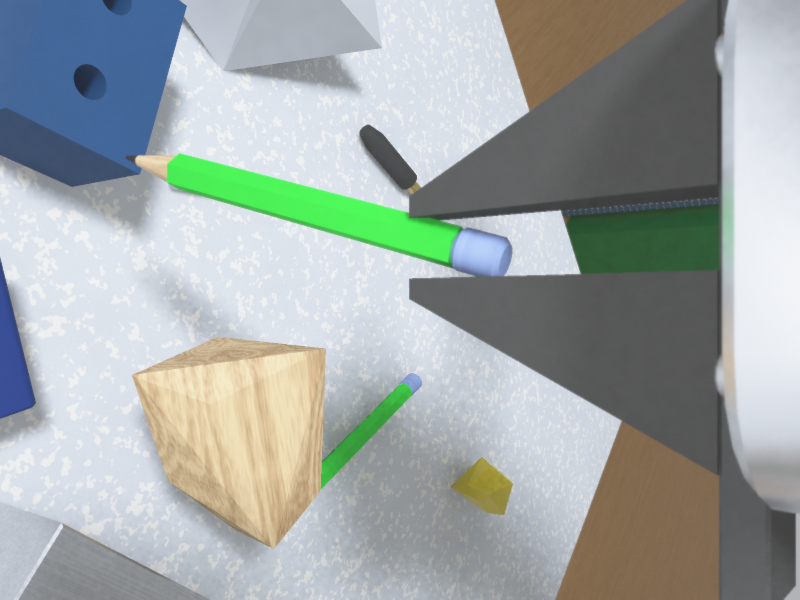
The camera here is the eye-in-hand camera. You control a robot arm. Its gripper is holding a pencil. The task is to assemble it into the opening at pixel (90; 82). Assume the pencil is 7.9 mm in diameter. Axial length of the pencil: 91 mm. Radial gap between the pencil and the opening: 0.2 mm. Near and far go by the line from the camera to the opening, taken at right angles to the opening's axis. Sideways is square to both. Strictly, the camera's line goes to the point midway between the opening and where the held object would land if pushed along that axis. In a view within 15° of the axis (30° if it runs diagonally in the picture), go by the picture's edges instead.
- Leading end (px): (126, 157)
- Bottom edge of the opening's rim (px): (97, 99)
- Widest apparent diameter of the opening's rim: 39 px
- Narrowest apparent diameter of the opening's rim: 30 px
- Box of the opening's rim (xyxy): [73, 64, 106, 100]
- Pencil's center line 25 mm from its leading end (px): (212, 180)
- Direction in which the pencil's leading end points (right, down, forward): [-0.87, -0.27, 0.41]
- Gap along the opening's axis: 17 mm
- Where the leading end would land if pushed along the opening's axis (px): (85, 166)
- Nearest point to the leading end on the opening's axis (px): (131, 68)
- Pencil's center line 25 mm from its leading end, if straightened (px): (198, 141)
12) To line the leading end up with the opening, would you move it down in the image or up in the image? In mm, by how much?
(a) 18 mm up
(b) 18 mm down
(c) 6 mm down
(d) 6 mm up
a
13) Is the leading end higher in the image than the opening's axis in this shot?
No
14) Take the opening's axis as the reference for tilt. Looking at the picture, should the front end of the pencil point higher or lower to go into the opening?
lower
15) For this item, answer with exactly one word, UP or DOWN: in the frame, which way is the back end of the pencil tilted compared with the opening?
DOWN
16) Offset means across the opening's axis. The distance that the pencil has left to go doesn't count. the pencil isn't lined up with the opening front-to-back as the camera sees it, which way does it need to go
back, away from the camera
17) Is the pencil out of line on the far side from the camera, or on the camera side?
On the camera side, 10 mm.
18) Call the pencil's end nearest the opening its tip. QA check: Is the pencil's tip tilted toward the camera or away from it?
The tip is tilted 3.1° toward the camera.
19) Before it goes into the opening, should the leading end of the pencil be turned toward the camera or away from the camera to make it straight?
away
